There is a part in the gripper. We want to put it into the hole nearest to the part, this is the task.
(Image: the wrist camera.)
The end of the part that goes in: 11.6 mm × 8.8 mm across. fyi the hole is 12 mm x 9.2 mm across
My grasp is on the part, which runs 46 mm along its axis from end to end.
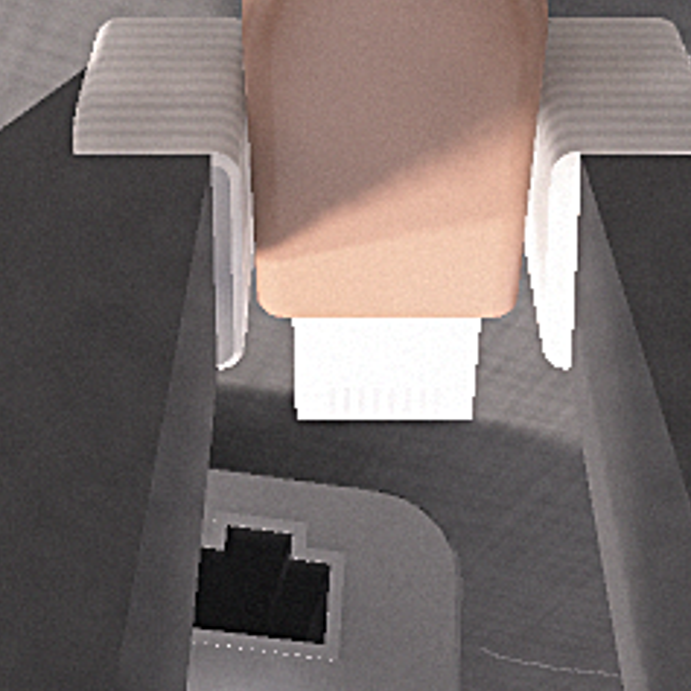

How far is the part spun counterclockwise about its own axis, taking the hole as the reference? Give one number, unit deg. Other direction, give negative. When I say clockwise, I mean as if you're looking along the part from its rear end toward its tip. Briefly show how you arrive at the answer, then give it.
Across its tip, its midline runs from (297, 378) to (468, 378)
Matched to the hole, that would run from (298, 373) to (468, 382)
So it's rolled about 3° counterclockwise
So: 3
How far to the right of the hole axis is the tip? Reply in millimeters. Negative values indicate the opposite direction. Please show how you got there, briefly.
Tip at (383, 378), hole at (253, 594)
Gap along the axis ≈ 31.8 mm
Pushed straight in, it lands at (313, 584)
Its miss has a component of 54.1 px right
Scale that way ≈ 12.56 px/mm
Offset = 54.1 / 12.56 = 4.3 mm
So: 4.3
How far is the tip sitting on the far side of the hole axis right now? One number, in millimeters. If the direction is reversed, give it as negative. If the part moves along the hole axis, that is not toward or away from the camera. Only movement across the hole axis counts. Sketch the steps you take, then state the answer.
Tip at (383, 378), hole at (253, 594)
Gap along the axis ≈ 31.8 mm
Pushed straight in, it lands at (313, 584)
Its miss has a component of 28.0 px to the far side
Scale that way ≈ 11.54 px/mm
Offset = 28.0 / 11.54 = 2.4 mm
So: 2.4
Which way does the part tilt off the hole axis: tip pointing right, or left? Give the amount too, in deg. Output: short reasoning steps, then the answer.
Tip at (383, 378)
30 mm back along its center line: (390, 88)
If it were straight, that would be at (477, 101)
The difference has a component of 86.5 px left
At about 17.76 px/mm, that's 86.5 / 17.76 = 4.9 mm
Its rear end leans asin(4.9 / 30) = 9° that way, so its tip points right
So: Right, 9 deg
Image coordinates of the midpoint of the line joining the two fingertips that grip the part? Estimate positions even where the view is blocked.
(387, 112)
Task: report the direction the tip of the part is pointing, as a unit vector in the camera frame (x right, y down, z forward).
[0.00, 0.65, 0.76]
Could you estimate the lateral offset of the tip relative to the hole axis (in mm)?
4.9 mm
